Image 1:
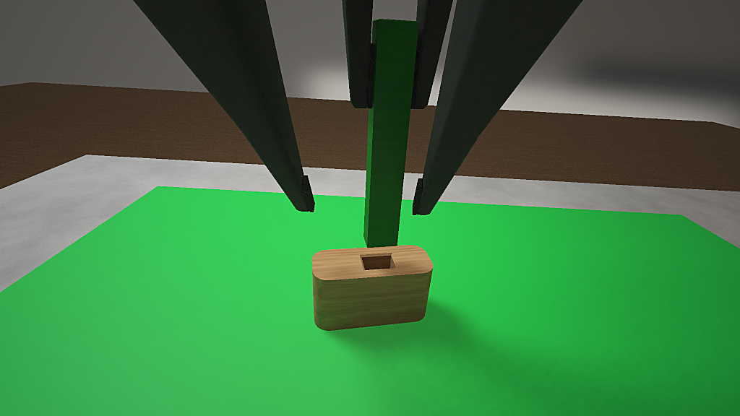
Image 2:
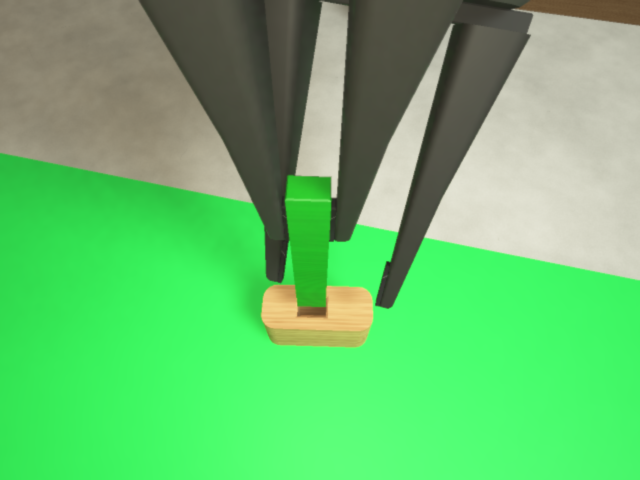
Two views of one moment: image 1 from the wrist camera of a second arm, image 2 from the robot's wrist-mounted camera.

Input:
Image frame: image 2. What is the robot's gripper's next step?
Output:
It's lined up and straight, so guide it straight in.
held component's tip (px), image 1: (380, 241)
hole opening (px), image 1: (378, 261)
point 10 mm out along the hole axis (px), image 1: (380, 243)
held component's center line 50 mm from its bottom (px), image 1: (387, 135)
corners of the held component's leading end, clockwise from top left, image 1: (364, 237), (391, 236), (396, 246), (367, 247)
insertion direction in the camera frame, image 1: [-0.05, 0.89, 0.46]
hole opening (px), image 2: (311, 306)
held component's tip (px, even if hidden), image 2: (311, 297)
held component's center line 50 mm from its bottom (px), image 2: (310, 249)
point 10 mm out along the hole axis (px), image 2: (311, 299)
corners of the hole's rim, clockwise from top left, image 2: (298, 296), (326, 297), (326, 316), (296, 315)
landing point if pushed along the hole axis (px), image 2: (312, 305)
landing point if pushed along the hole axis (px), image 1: (378, 261)
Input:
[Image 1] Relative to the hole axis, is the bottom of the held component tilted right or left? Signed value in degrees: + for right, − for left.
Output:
0.3
